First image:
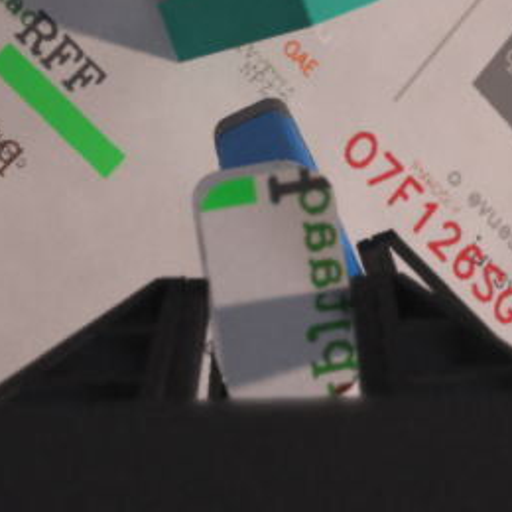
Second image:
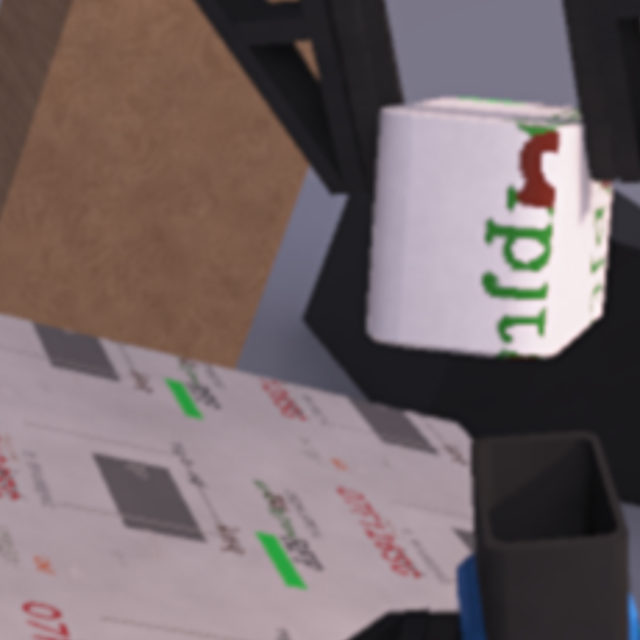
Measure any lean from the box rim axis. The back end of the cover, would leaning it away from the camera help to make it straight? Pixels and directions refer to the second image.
No
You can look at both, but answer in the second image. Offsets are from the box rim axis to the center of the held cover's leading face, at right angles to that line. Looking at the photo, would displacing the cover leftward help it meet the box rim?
No
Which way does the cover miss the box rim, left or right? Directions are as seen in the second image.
left
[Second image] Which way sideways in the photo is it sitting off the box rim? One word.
left
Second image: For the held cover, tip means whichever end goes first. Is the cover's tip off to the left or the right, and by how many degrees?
The left, 6°
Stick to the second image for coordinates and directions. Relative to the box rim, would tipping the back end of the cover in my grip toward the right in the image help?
No
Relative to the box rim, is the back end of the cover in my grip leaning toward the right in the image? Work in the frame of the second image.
Yes
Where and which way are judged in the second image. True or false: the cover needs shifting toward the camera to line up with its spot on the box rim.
True
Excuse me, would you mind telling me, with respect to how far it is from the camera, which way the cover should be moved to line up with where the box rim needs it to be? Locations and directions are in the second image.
Nearer the camera
